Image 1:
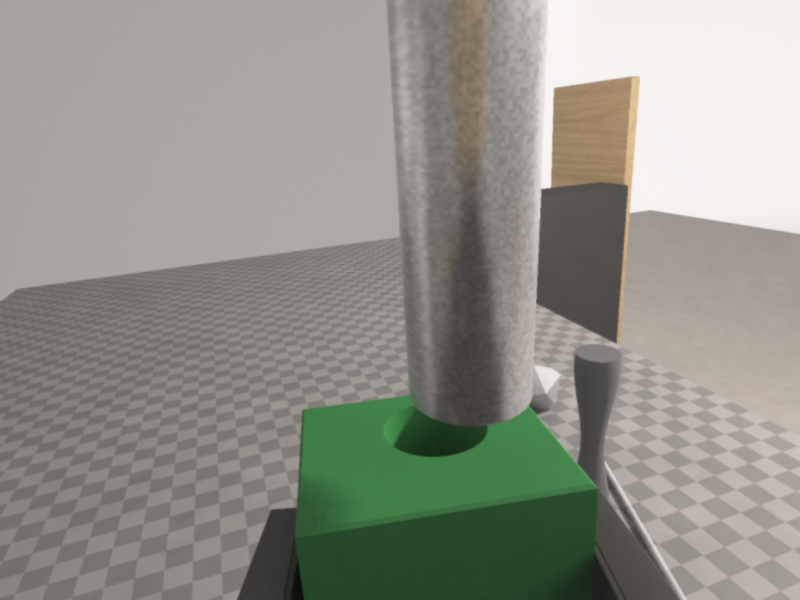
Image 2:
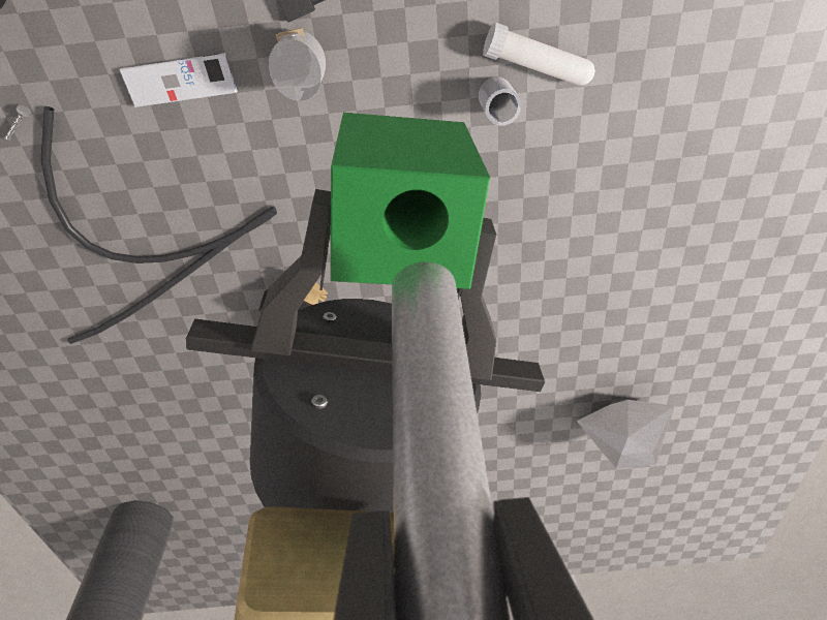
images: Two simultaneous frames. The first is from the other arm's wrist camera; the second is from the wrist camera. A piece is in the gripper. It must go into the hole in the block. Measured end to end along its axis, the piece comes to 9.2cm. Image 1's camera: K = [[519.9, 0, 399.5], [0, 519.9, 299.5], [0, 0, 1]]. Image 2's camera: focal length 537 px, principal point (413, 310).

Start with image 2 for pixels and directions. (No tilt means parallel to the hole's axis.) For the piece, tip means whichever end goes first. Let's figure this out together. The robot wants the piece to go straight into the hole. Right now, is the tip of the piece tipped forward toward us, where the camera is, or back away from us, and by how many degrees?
Forward toward us, 5 degrees.
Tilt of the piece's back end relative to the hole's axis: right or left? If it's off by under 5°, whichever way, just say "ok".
ok
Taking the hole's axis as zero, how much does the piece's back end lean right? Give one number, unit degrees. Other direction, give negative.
-1
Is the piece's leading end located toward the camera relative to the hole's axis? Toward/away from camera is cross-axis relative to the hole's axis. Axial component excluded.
no
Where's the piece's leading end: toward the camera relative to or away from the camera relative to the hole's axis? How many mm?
13.1 mm away
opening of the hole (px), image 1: (435, 427)
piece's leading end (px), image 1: (469, 389)
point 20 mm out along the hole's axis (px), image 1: (428, 312)
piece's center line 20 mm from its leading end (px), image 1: (468, 247)
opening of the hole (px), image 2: (416, 220)
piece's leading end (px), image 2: (423, 288)
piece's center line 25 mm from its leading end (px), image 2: (429, 356)
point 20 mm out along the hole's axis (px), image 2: (420, 257)
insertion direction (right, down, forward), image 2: [-0.05, -0.56, 0.83]
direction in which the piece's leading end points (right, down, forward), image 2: [-0.04, -0.63, 0.77]
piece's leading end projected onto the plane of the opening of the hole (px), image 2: (420, 264)
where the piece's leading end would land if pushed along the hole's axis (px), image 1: (472, 469)
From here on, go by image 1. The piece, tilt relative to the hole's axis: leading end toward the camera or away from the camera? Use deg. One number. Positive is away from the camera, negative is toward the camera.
5
